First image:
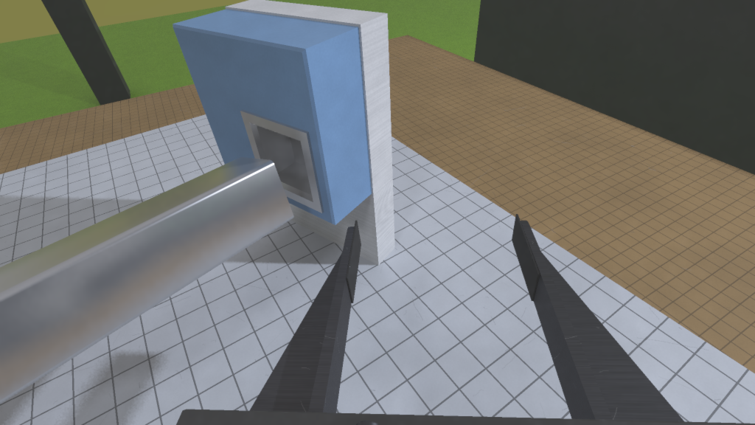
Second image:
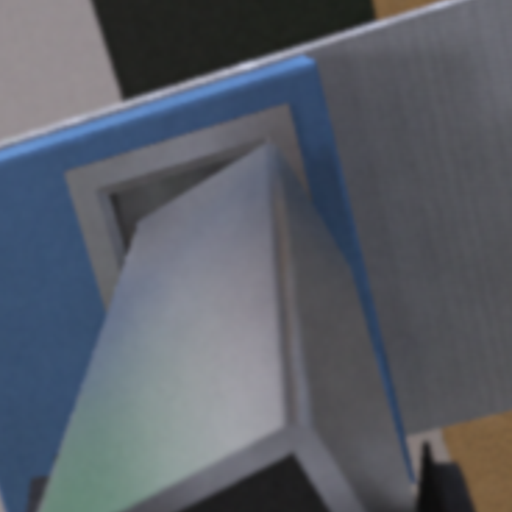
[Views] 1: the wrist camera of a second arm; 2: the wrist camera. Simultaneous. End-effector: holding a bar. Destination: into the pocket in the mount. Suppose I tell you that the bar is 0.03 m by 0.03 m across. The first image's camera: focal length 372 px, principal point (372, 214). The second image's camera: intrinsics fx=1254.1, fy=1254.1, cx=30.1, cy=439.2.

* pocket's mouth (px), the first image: (281, 163)
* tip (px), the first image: (266, 187)
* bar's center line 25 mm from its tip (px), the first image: (220, 212)
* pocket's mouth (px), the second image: (204, 248)
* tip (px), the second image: (243, 250)
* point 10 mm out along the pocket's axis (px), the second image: (204, 257)
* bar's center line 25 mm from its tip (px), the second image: (243, 287)
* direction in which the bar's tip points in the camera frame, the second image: [0.16, -0.39, 0.91]
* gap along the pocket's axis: 12.0 mm
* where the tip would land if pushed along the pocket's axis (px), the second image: (241, 239)
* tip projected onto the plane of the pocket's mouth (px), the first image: (284, 175)

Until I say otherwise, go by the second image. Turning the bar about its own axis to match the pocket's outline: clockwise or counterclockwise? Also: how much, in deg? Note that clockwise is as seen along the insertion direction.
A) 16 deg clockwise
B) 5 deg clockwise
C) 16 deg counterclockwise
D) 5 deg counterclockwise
A

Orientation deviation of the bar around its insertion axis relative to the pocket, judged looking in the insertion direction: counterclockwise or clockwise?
counterclockwise

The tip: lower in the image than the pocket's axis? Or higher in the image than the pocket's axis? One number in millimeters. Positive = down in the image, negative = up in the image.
-1.8

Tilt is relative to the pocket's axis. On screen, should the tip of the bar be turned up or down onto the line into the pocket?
down

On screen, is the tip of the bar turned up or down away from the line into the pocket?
up

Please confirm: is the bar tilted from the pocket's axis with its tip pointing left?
no

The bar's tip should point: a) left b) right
a
